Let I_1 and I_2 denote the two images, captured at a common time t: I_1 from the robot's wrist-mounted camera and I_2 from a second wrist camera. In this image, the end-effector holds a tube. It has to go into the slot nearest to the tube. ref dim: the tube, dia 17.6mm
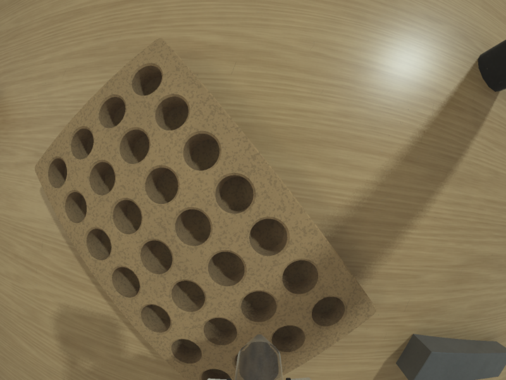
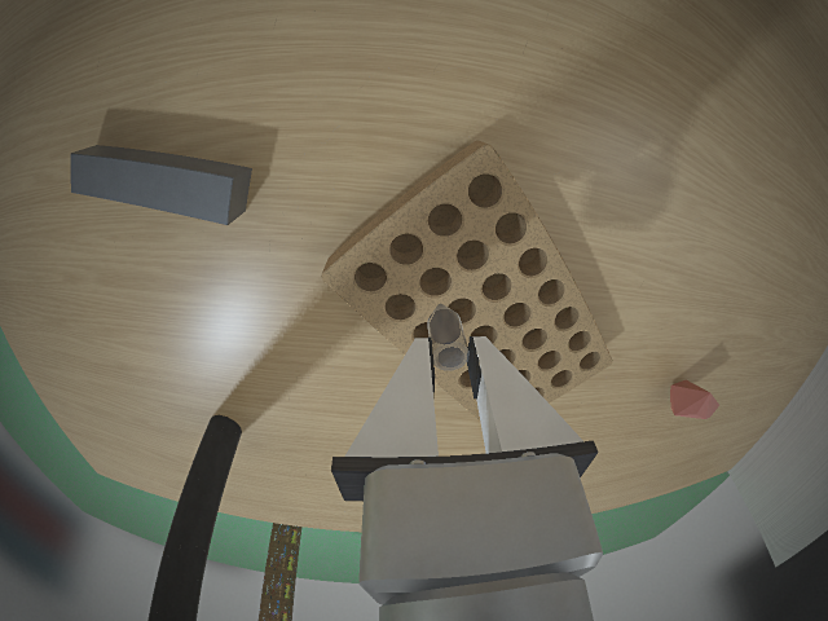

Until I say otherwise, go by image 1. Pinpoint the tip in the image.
(259, 338)
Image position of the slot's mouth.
(258, 308)
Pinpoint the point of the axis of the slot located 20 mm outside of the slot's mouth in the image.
(258, 325)
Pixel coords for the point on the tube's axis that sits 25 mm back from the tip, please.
(259, 372)
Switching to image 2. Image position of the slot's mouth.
(435, 282)
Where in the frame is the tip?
(440, 306)
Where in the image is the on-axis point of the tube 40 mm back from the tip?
(450, 352)
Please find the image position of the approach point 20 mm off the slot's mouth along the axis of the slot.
(439, 299)
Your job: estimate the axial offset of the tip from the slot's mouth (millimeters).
30 mm
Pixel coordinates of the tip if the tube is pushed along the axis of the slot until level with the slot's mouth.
(435, 281)
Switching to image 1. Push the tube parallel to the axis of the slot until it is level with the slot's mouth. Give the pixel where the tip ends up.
(259, 309)
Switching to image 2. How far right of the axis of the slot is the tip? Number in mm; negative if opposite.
0
